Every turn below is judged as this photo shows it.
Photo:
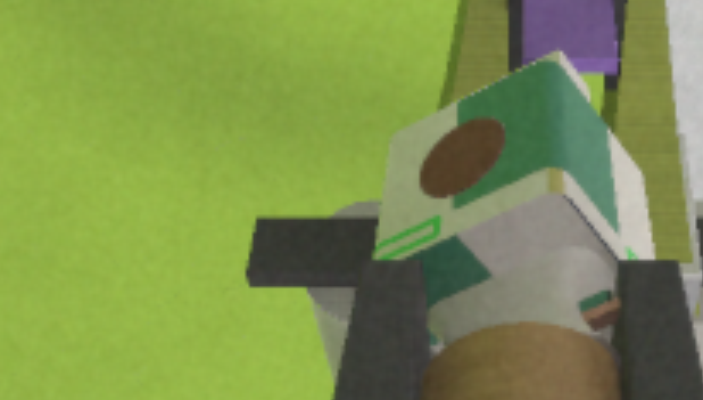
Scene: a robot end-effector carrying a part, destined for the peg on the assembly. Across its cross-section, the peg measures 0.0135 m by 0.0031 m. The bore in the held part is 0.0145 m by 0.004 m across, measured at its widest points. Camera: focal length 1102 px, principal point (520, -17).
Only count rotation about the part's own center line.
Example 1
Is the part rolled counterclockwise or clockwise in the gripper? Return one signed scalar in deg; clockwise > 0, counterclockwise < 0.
-32
